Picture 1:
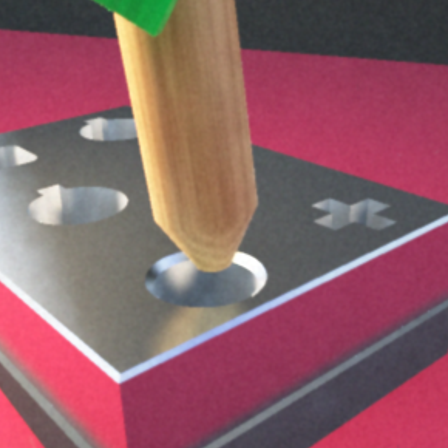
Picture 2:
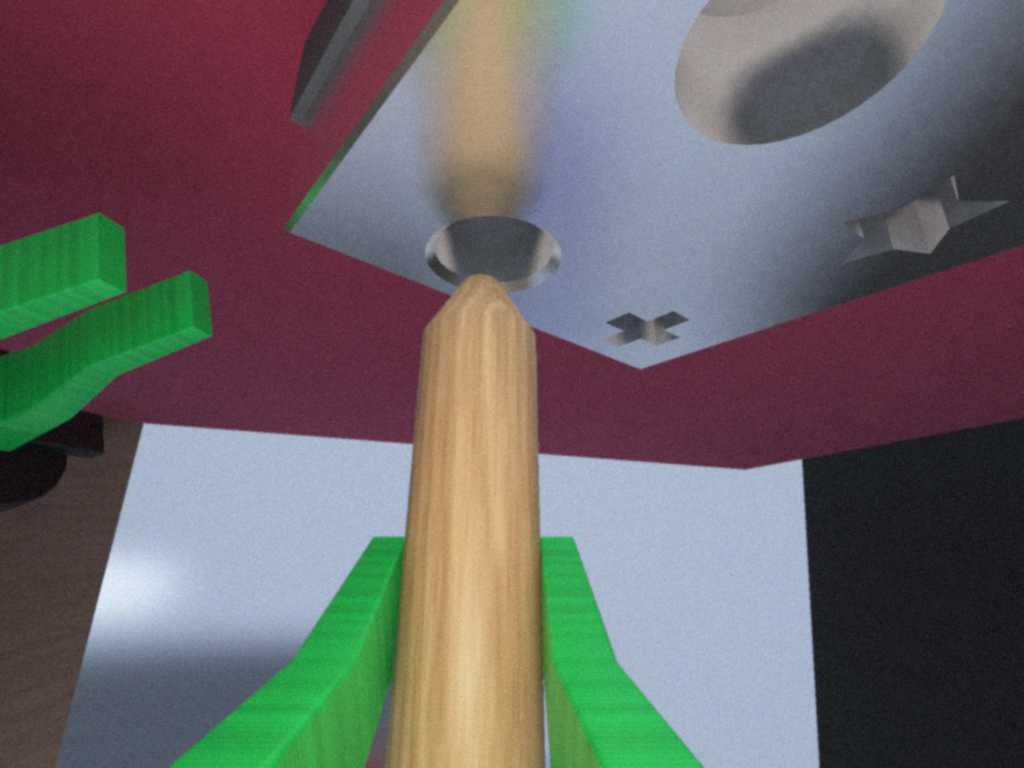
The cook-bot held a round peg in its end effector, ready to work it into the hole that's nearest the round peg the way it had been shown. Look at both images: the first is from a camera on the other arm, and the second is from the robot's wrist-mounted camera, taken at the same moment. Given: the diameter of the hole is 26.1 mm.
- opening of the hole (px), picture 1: [205, 275]
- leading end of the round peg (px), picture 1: [214, 263]
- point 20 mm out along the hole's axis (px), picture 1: [202, 200]
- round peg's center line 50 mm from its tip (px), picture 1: [180, 45]
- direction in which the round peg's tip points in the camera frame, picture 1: [0.15, 0.88, 0.46]
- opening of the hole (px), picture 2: [493, 259]
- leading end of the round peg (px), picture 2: [481, 285]
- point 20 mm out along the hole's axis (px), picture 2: [492, 342]
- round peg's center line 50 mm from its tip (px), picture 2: [474, 511]
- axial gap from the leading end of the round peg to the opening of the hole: 5.0 mm
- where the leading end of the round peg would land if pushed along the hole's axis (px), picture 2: [481, 266]
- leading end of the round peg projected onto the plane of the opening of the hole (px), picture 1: [214, 282]
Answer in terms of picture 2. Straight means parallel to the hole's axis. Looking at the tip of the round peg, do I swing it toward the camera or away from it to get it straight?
Toward
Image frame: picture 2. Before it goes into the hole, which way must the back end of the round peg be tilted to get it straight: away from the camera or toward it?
The back end must be tilted 6° away from the camera.
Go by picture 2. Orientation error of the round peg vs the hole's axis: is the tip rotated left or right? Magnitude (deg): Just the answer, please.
0 degrees
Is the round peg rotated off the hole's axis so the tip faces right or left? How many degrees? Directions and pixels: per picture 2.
0 degrees
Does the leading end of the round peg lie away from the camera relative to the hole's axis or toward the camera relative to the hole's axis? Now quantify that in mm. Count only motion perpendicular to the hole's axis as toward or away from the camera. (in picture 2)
away, 3.0 mm
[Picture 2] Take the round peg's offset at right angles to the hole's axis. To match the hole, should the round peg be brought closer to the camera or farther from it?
Closer
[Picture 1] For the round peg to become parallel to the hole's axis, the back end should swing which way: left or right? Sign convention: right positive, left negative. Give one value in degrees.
6
